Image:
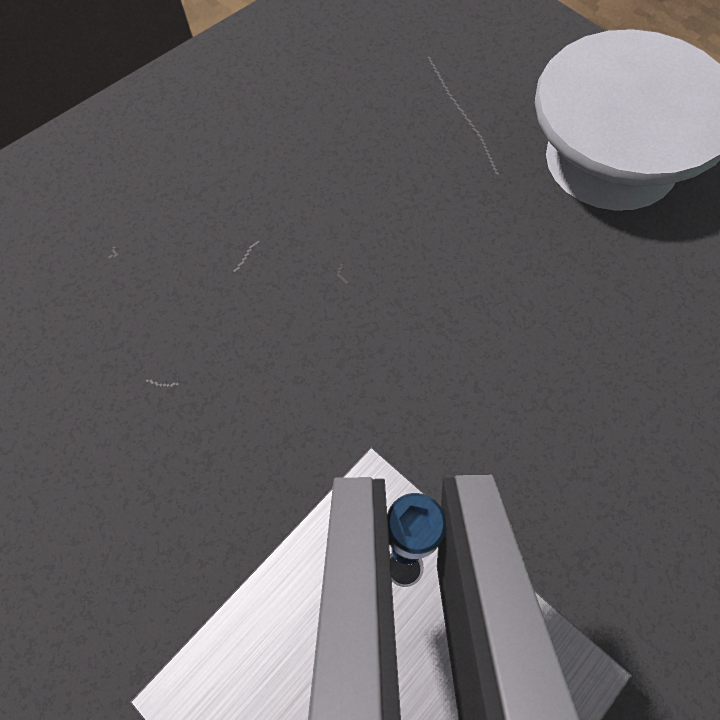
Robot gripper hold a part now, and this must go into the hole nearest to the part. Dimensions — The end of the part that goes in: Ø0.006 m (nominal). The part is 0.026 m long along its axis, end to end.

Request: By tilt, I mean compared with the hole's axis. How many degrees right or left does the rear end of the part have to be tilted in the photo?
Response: 2° left.
